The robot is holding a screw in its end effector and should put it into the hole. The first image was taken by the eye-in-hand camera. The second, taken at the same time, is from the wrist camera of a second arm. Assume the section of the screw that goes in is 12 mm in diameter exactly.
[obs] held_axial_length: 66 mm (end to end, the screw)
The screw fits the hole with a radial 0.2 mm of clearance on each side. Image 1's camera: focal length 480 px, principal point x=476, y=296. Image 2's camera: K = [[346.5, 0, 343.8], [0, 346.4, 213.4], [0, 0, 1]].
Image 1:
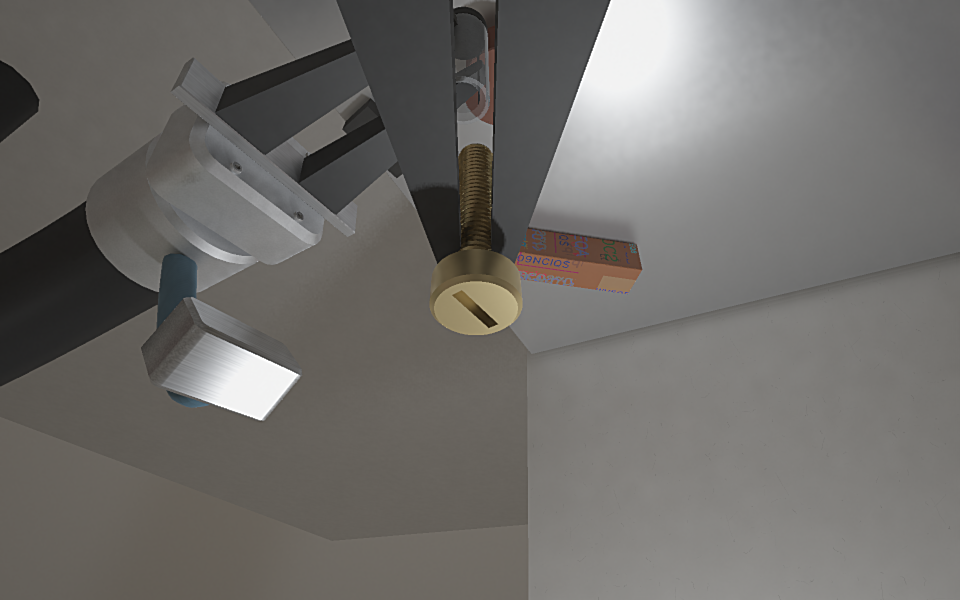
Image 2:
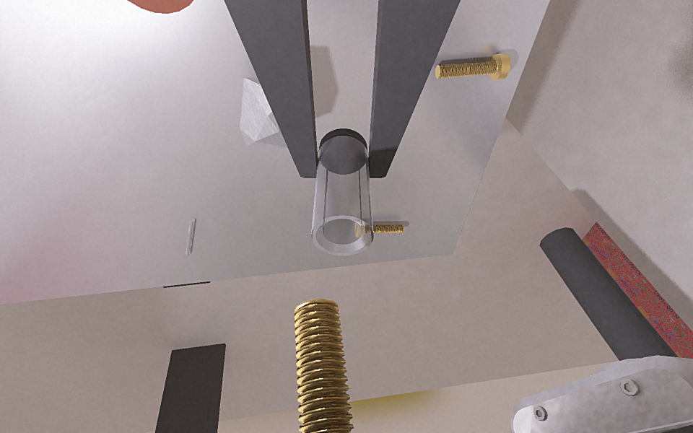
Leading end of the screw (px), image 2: x=316, y=308

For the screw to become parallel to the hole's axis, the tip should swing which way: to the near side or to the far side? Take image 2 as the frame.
Far side

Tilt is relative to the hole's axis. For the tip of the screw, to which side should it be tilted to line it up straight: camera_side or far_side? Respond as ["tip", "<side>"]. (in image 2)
["tip", "far_side"]
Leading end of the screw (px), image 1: x=475, y=158

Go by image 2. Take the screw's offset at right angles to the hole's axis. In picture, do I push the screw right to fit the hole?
Yes

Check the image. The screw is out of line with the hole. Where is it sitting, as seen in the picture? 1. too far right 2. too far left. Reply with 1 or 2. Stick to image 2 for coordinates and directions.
2
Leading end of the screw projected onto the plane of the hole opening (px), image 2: x=320, y=239
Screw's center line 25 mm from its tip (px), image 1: x=475, y=204
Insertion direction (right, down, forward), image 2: [0.00, -0.72, 0.69]
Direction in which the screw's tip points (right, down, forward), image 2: [-0.13, -0.76, 0.64]
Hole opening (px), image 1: x=462, y=101

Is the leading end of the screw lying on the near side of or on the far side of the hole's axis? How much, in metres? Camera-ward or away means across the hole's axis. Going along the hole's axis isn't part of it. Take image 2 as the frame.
0.002 m to the far side

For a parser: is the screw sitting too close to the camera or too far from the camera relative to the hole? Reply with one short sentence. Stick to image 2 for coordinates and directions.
It is too far from the camera.
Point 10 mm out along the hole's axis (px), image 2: x=342, y=263
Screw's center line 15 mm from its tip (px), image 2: x=321, y=367
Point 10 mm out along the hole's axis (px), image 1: x=462, y=119
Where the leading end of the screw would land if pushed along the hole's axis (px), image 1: x=475, y=114

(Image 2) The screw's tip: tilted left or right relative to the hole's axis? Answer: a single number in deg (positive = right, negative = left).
-8
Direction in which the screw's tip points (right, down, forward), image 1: [0.00, -0.75, 0.66]
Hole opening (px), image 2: x=342, y=236

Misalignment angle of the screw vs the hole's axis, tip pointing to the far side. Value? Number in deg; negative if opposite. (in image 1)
9

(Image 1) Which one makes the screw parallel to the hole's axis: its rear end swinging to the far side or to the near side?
Far side

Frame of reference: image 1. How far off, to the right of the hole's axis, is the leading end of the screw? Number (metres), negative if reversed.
0.005

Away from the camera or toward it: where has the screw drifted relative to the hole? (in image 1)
Away from it

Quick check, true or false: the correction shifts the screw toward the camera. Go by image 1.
True
